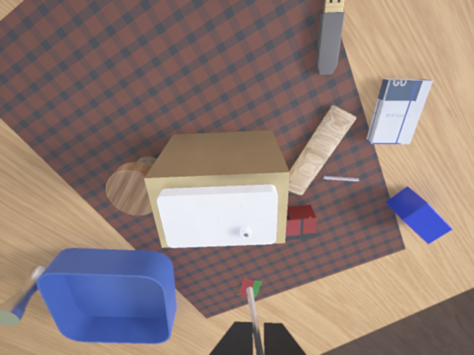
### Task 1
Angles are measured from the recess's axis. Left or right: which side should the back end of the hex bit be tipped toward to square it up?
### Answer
Left
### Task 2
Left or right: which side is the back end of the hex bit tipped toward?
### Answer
Right
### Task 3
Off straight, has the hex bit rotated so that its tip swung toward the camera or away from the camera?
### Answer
Toward the camera
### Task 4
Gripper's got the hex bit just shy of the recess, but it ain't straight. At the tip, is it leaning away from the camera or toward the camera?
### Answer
Toward
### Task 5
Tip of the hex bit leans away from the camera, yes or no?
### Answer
No
